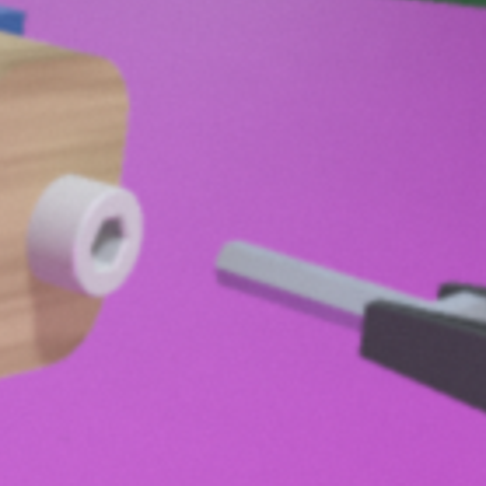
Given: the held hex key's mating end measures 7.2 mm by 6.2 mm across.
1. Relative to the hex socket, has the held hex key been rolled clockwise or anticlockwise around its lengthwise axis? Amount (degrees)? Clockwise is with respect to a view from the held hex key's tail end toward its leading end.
Can't tell exactly from this view: somewhere between 6° clockwise and 23° anticlockwise. A closer look or another angle would help.

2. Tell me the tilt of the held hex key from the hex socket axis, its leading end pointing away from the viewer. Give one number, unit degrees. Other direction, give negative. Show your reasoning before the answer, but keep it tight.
If it were straight, the held hex key would be seen about 59° from end-on
It's seen about 61° from end-on
Its tail end leans 61 - 59 = 2° away from the viewer, so its leading end points toward the viewer
So: -2

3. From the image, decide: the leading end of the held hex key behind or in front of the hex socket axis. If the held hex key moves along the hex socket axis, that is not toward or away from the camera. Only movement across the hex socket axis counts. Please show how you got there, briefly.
Leading end at (225, 261), hex socket at (110, 243)
Gap along the axis ≈ 4.2 mm
Pushed straight in, it lands at (201, 254)
Its miss has a component of 90.6 px away from the viewer
Scale that way ≈ 3.82 px/mm
Offset = 90.6 / 3.82 = 23.7 mm
So: behind
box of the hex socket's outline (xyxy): [93, 218, 126, 269]
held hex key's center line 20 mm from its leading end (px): (346, 301)
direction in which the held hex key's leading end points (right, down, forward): [-0.72, -0.26, 0.65]
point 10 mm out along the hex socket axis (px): (168, 261)
